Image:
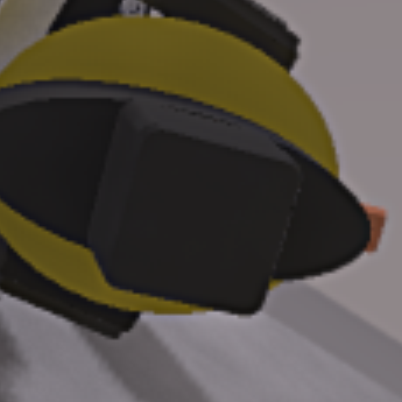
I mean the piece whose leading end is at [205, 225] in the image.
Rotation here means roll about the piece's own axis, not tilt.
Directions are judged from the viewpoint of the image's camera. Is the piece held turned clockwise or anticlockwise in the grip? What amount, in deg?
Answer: anticlockwise, 16.3°
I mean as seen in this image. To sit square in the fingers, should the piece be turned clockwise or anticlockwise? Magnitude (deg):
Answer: clockwise, 16.3°
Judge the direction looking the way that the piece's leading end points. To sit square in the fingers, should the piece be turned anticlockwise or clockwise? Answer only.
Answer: anticlockwise
